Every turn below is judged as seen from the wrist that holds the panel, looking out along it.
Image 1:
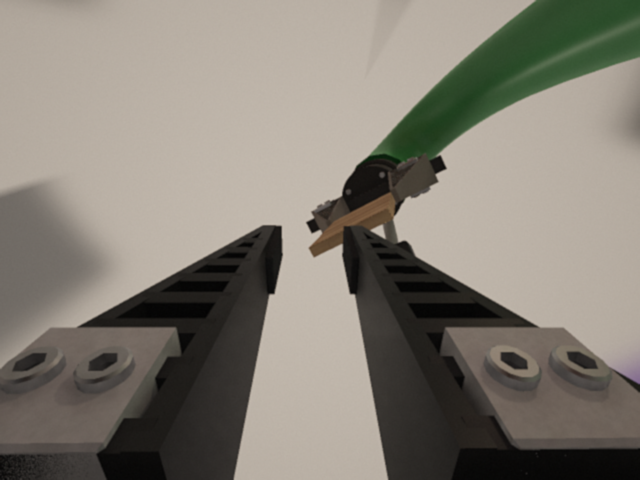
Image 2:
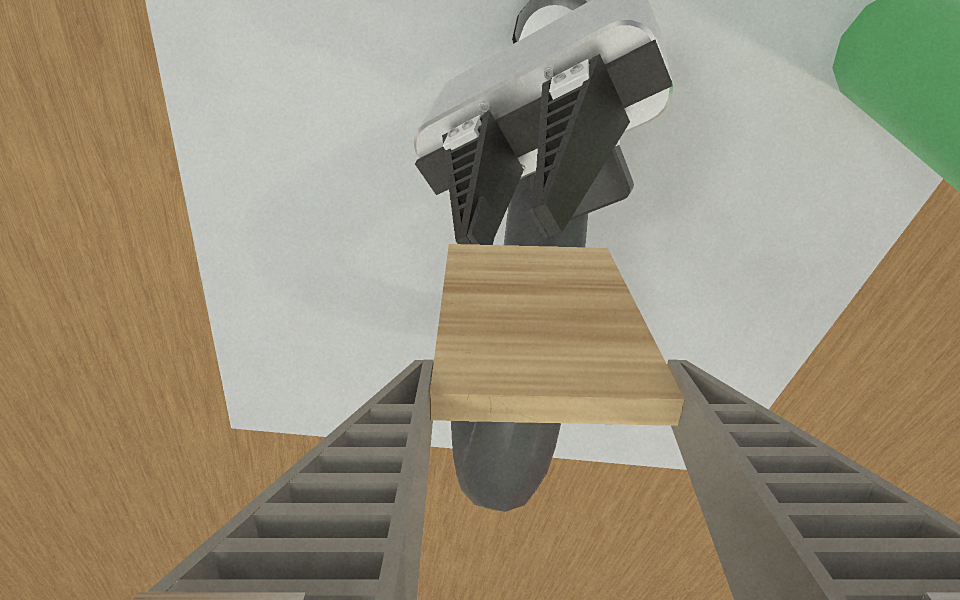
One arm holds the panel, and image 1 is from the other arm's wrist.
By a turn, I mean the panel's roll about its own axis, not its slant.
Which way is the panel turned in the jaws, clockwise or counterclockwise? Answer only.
clockwise
